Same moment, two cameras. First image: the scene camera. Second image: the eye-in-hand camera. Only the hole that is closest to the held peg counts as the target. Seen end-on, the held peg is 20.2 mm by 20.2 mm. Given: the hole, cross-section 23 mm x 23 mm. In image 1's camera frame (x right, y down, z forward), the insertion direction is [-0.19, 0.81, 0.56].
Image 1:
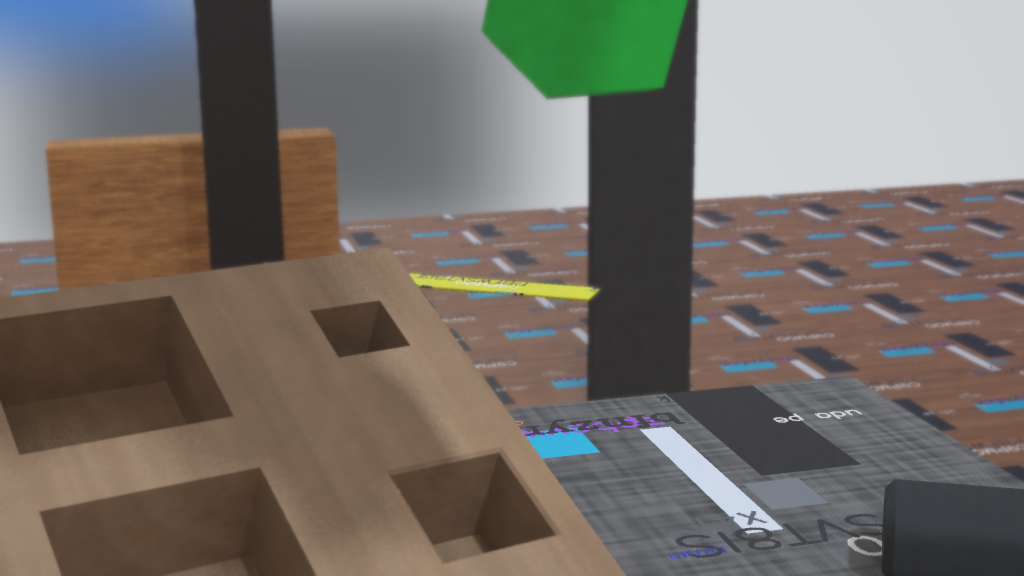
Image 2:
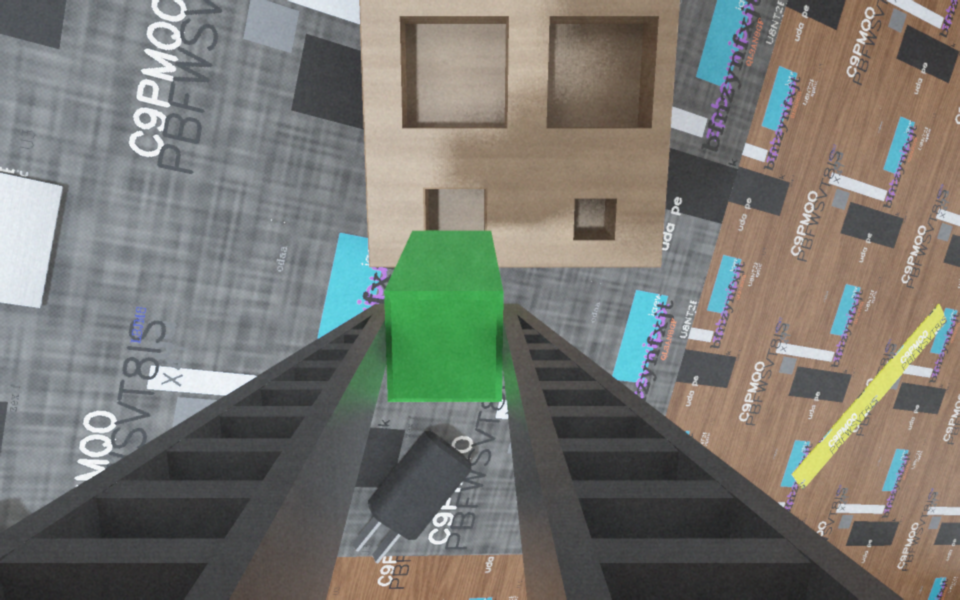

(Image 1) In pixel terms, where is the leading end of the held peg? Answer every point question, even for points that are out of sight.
(569, 66)

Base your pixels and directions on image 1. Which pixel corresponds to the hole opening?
(473, 502)

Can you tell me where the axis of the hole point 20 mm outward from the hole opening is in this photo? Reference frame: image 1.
(493, 419)

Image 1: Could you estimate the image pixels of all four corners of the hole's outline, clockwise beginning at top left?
(391, 472), (499, 449), (557, 532), (444, 560)

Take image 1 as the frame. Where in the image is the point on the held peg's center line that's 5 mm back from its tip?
(576, 35)

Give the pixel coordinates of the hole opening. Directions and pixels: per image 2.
(455, 219)

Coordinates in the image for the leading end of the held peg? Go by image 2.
(452, 267)

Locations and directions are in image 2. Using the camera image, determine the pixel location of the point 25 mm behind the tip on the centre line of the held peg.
(449, 291)

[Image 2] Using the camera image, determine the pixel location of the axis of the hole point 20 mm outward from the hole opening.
(454, 228)

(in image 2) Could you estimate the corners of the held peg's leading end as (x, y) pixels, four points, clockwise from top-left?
(417, 234), (486, 234), (485, 300), (418, 300)

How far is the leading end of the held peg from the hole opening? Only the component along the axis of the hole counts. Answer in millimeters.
89.1 mm

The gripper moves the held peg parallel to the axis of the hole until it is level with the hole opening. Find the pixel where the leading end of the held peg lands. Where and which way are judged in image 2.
(457, 217)

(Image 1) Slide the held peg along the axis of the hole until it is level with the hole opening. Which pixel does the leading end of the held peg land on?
(467, 500)

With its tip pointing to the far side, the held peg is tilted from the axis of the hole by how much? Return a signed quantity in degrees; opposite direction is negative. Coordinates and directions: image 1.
0

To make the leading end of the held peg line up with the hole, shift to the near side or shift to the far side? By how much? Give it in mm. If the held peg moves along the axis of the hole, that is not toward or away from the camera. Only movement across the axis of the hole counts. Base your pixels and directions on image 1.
Near side, 0.2 mm

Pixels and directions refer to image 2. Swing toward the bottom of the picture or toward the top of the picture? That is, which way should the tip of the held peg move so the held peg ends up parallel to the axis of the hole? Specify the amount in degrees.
0°

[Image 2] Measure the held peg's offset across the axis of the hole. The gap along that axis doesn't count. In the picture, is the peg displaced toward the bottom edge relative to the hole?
No

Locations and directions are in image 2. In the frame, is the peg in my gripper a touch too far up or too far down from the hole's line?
up
